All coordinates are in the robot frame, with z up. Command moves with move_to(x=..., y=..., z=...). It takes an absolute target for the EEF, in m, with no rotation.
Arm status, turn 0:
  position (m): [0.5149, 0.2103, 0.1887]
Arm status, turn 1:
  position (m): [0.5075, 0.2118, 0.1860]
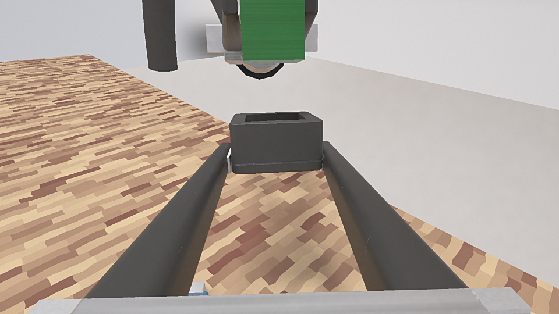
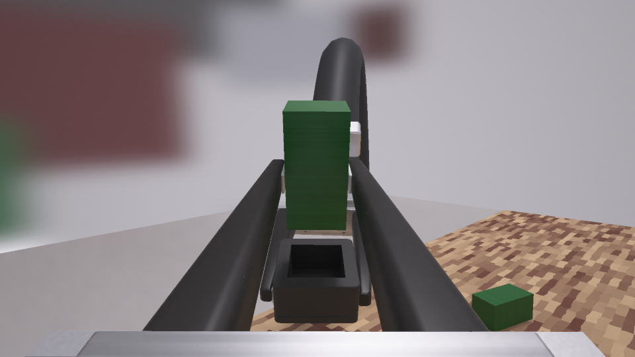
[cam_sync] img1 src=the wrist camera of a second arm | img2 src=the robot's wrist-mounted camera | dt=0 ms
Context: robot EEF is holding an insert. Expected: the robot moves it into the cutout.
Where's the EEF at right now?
[0.5075, 0.2118, 0.1860]
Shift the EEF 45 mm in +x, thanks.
move_to(x=0.5525, y=0.2118, z=0.1860)
